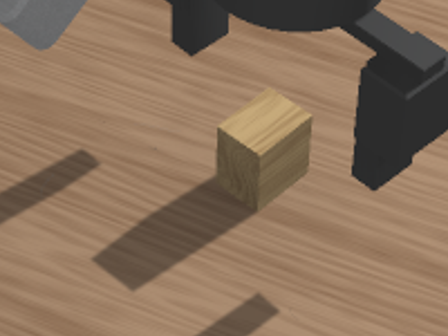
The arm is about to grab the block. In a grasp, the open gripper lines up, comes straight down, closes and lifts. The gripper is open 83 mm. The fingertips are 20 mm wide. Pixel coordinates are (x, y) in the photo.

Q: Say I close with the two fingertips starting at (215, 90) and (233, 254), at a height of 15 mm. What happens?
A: It slips out as the fingers close.
